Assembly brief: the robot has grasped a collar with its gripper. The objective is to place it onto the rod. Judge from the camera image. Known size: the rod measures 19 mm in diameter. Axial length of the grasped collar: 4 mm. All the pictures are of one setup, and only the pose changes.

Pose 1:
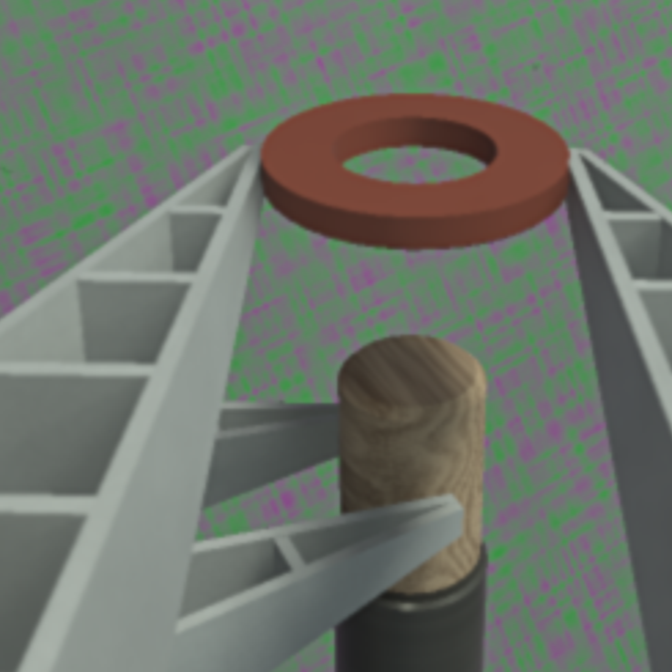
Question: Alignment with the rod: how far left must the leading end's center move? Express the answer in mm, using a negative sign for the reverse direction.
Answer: 0.0

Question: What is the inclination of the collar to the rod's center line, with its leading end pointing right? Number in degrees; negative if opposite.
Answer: 0

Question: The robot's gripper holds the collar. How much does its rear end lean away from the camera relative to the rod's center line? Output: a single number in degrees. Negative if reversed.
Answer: 0

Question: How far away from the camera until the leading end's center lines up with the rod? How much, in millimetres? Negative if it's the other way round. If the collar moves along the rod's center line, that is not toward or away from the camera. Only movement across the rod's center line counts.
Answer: 0.0
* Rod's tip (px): (412, 369)

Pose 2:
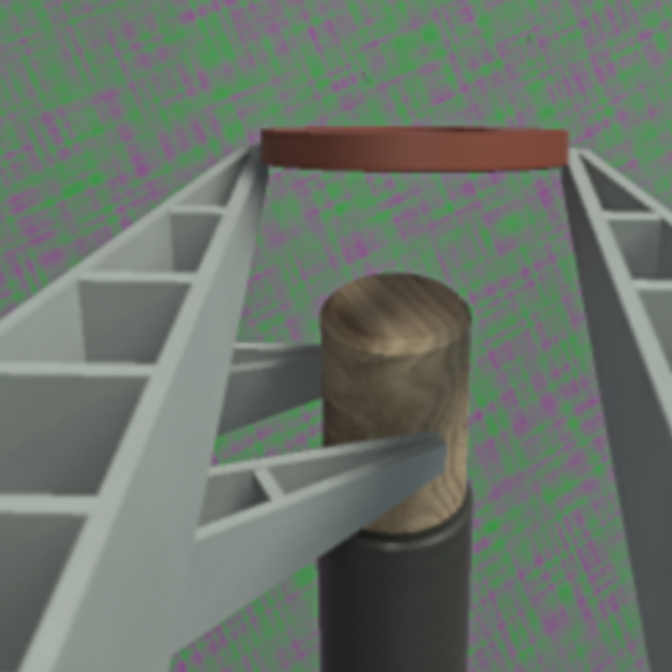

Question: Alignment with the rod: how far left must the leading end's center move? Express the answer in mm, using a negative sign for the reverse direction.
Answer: 2.2

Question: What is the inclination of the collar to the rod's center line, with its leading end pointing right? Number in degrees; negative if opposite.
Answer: 0

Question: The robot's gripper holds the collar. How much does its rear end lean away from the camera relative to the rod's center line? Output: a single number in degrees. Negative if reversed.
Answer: 21

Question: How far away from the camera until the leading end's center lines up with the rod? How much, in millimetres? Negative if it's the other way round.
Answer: 0.5
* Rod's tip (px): (395, 304)

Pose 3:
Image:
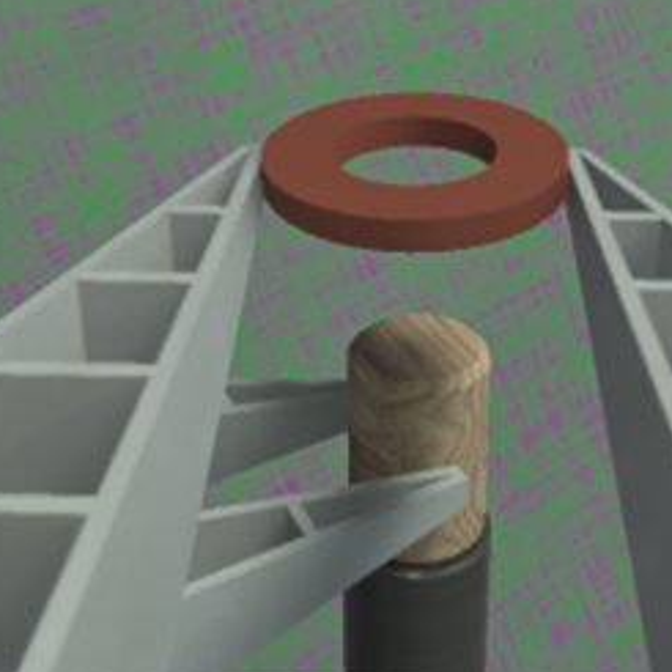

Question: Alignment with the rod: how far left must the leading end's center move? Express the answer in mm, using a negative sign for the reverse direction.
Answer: -0.8

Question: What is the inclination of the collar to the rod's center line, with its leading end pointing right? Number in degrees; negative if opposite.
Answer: 1

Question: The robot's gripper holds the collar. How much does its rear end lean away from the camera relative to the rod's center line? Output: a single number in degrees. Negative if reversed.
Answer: -1

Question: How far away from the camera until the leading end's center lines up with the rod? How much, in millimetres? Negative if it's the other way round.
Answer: 6.2
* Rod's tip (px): (418, 345)

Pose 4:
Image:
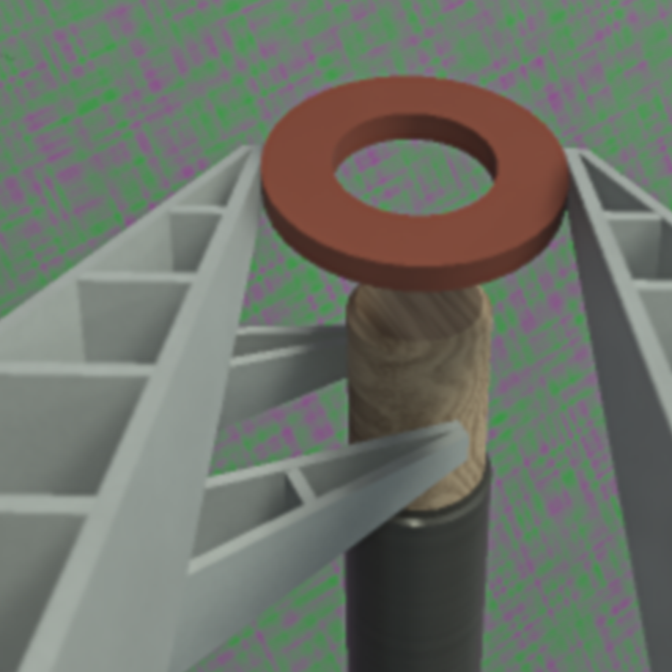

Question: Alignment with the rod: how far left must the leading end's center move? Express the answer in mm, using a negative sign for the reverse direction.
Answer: -0.9

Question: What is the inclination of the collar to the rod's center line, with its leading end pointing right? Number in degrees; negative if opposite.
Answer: -2

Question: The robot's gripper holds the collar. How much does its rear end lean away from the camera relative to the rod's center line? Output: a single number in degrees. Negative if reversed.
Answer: -6

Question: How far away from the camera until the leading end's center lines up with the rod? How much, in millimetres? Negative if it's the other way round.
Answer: 2.8
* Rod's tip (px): (419, 300)
